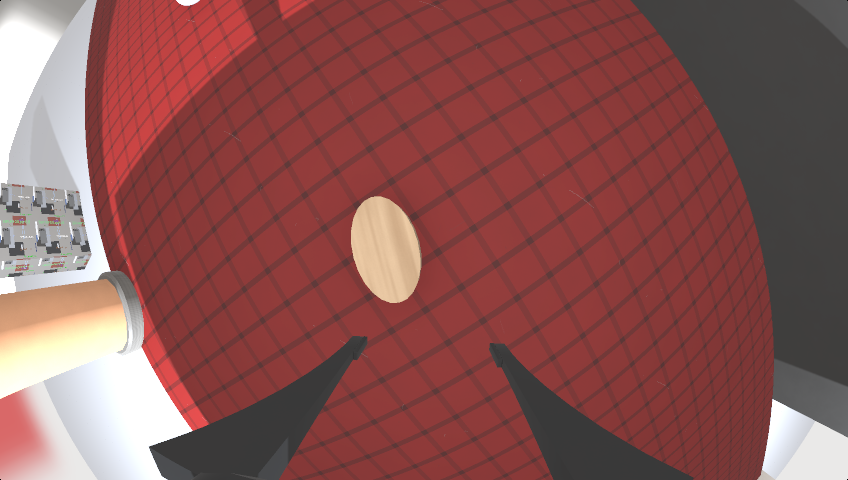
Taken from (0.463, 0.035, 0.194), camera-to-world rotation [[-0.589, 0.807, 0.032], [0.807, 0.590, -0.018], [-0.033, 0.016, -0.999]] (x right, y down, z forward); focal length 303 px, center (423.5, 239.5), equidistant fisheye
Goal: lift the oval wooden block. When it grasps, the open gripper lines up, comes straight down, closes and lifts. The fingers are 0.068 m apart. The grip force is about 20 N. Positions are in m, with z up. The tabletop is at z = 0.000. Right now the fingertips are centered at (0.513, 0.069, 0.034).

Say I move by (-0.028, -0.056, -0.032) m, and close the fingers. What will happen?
It's held firmly, and lifts cleanly.

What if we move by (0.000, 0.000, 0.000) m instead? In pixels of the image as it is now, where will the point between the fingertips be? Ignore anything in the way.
(428, 344)
